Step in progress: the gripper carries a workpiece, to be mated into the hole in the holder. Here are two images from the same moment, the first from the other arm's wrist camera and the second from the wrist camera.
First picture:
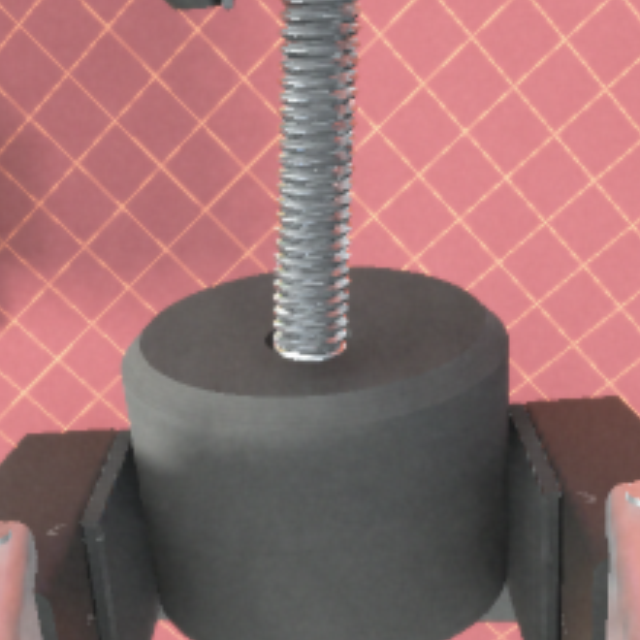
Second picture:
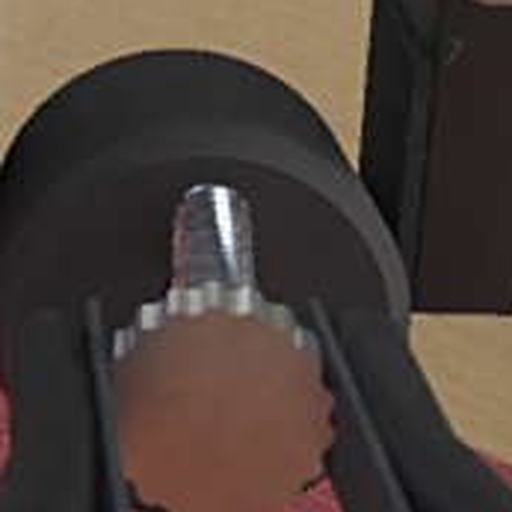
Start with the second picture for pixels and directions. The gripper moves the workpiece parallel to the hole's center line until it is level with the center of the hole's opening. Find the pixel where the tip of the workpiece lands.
(209, 209)
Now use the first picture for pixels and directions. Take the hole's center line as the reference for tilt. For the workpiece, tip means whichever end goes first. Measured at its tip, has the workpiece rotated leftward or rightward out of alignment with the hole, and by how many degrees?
Leftward, 6.2°
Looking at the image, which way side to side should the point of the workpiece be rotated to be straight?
Right
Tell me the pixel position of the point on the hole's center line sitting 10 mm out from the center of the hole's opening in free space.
(298, 222)
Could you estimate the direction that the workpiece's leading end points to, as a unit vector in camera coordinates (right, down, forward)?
[-0.03, 0.83, 0.56]
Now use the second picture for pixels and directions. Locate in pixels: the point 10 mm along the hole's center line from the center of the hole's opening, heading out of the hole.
(223, 354)
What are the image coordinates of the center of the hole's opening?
(208, 303)
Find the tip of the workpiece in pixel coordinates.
(212, 218)
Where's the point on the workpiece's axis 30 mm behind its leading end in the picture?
(215, 373)
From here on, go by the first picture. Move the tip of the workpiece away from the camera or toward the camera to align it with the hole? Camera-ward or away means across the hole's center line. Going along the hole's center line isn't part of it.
Away
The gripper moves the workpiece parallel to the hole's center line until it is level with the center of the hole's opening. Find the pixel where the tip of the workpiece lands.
(311, 373)
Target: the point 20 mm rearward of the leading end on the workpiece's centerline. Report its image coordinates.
(317, 87)
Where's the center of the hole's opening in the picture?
(308, 337)
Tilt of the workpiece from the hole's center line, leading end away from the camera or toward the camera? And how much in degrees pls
Away, 0.9°
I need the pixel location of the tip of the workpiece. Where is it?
(309, 348)
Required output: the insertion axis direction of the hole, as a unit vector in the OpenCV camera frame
[0.07, 0.83, 0.55]
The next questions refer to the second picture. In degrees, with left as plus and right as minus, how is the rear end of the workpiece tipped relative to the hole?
+5.7°
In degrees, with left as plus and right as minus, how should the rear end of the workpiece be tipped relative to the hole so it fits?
-5.7°
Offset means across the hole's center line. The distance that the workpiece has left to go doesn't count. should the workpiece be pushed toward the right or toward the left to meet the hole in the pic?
toward the left
